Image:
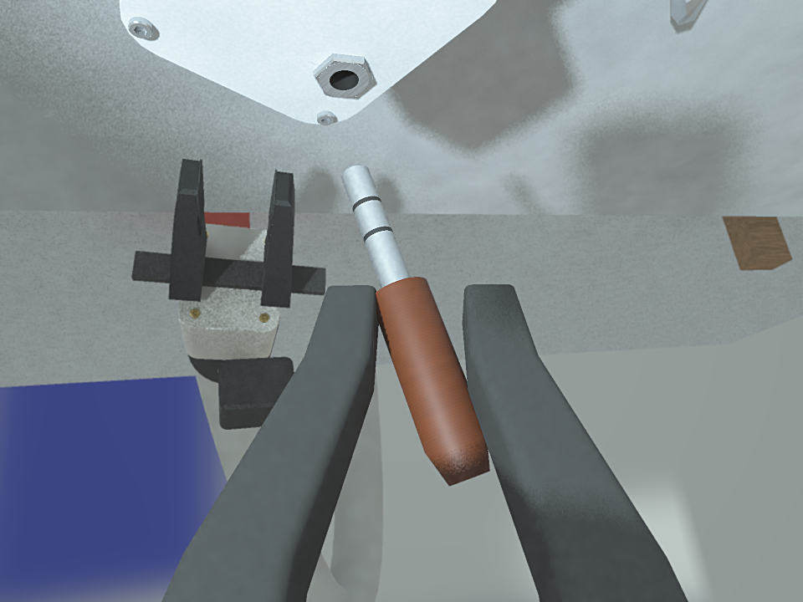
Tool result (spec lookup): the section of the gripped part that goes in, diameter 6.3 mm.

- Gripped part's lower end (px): (353, 170)
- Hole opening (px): (344, 80)
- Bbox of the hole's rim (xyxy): [329, 69, 358, 90]
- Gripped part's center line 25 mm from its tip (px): (391, 270)
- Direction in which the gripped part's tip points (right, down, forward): [-0.33, -0.88, 0.33]
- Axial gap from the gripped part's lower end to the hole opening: 23 mm
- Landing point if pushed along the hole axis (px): (344, 84)

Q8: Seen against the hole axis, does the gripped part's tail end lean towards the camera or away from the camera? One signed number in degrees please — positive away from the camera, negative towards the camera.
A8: -1

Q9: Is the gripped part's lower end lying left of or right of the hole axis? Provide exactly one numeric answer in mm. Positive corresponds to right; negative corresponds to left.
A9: 0
